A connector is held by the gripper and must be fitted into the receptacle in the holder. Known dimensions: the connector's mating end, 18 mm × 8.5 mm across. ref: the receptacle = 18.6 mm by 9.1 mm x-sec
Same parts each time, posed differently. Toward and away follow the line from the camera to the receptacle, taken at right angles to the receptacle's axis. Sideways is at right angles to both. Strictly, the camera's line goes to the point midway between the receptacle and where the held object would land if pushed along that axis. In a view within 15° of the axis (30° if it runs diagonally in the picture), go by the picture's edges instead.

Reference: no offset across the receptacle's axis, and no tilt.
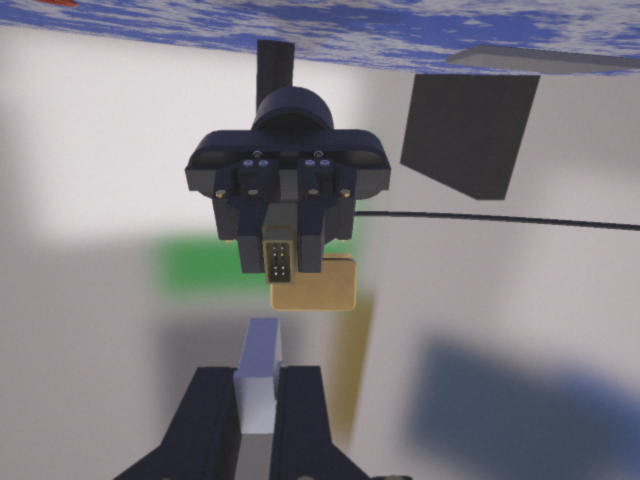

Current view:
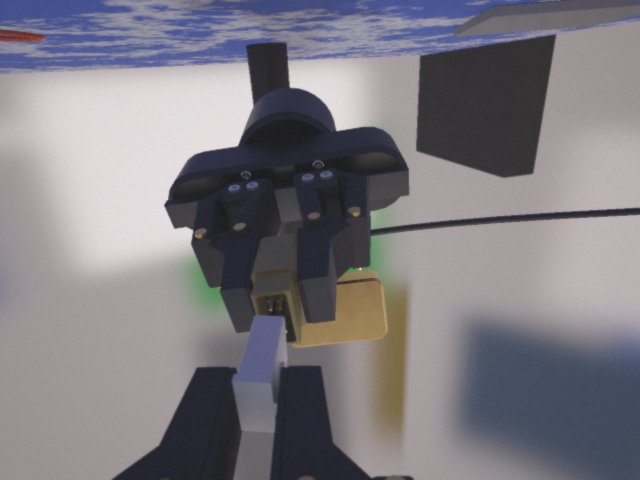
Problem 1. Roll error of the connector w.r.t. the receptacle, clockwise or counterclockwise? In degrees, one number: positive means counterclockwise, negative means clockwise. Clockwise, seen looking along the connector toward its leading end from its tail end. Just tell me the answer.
-8
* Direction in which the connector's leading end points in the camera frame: [0.07, -0.53, 0.84]

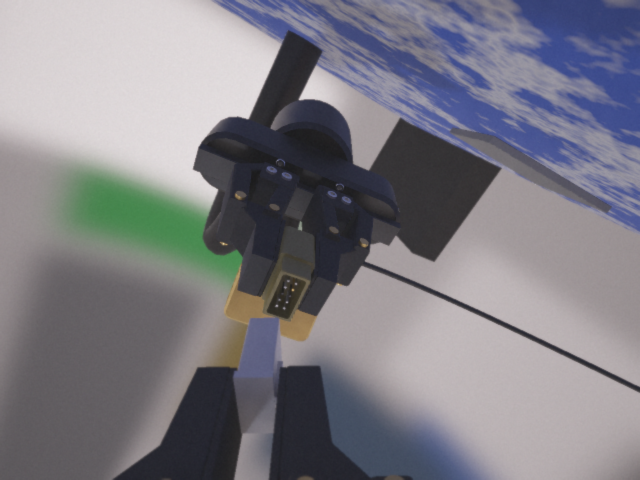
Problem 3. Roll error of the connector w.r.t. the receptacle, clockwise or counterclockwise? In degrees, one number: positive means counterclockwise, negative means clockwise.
23
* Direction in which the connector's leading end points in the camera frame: [-0.02, -0.46, 0.89]

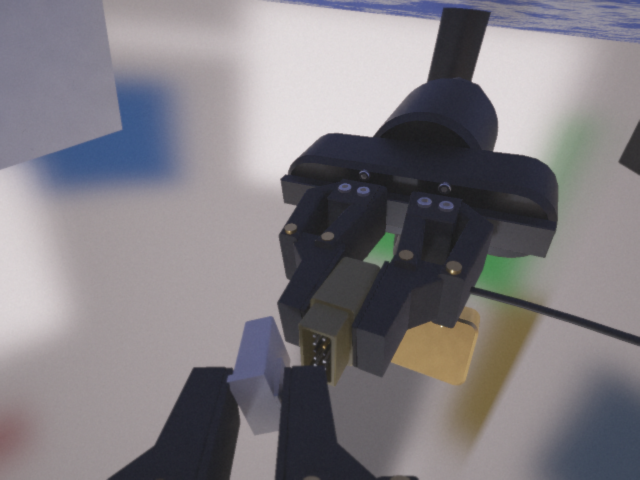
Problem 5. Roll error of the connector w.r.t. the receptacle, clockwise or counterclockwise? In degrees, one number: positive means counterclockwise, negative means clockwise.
15
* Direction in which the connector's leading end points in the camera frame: [-0.02, -0.46, 0.89]

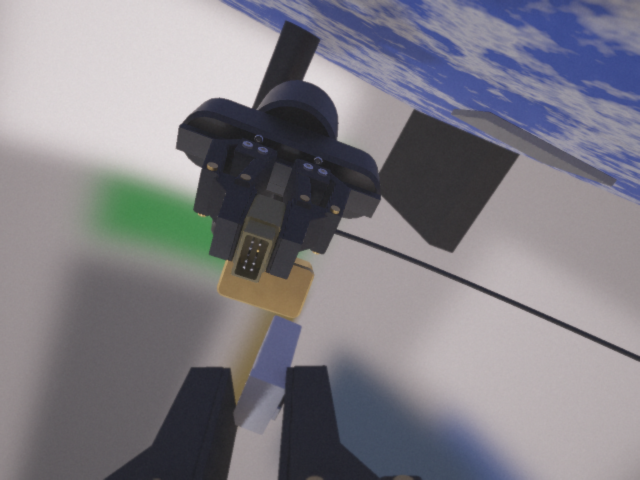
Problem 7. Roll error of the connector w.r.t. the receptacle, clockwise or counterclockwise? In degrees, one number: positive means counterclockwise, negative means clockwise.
-1
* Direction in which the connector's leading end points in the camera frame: [0.15, -0.48, 0.87]

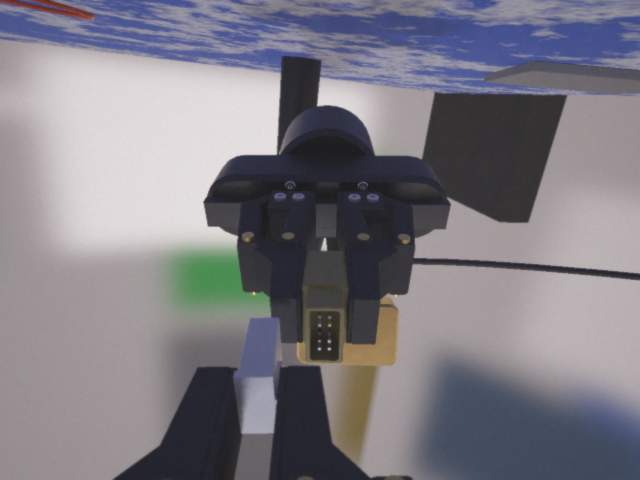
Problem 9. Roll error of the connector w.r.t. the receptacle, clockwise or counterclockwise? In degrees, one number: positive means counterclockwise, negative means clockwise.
0
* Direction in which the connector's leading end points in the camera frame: [-0.02, -0.46, 0.89]

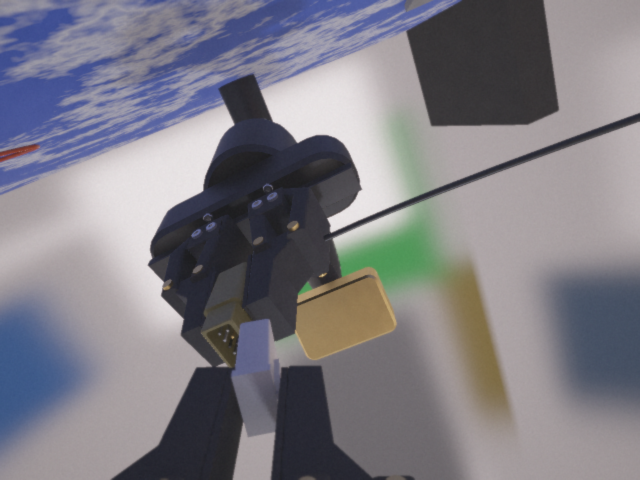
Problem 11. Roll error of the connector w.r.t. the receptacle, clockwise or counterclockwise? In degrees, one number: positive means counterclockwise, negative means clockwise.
-19
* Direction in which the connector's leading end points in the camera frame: [-0.13, -0.37, 0.92]

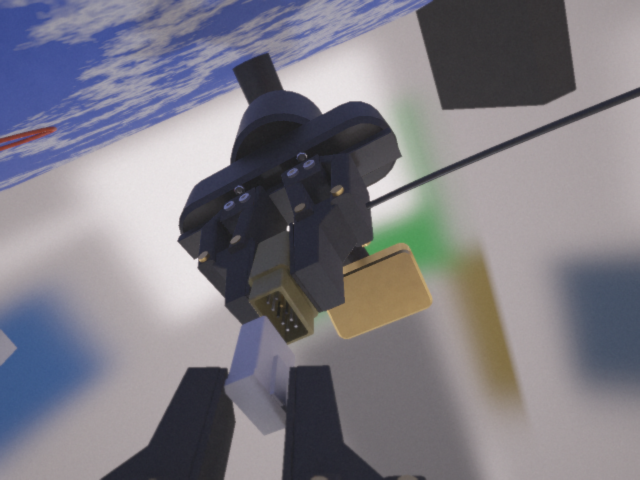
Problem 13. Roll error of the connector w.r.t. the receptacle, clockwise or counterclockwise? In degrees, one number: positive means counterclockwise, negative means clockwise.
0
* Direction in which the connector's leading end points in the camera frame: [-0.02, -0.46, 0.89]
